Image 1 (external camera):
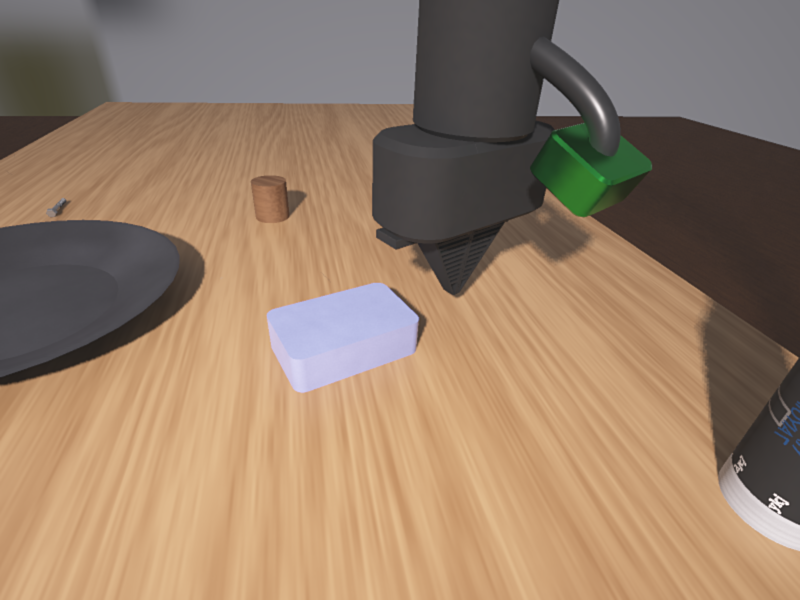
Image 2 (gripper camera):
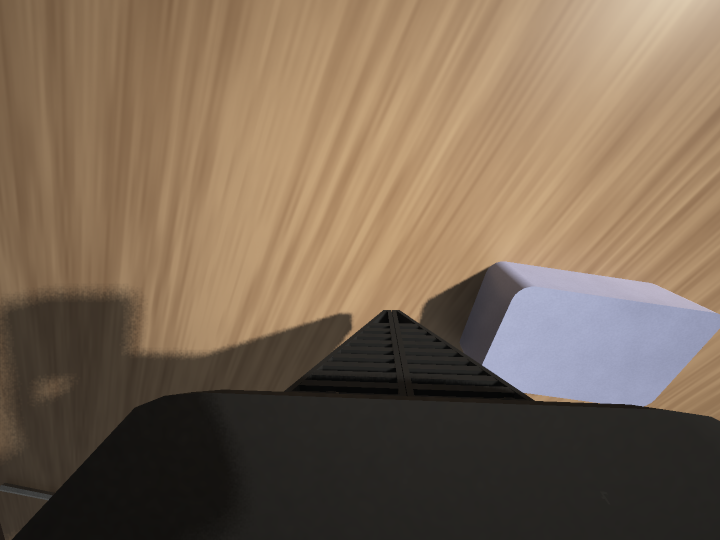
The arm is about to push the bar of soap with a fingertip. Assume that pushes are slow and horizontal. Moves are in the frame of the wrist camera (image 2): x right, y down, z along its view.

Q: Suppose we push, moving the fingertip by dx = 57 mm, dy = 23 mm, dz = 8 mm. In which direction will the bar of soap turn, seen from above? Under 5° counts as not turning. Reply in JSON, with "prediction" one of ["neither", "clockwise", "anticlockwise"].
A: {"prediction": "anticlockwise"}
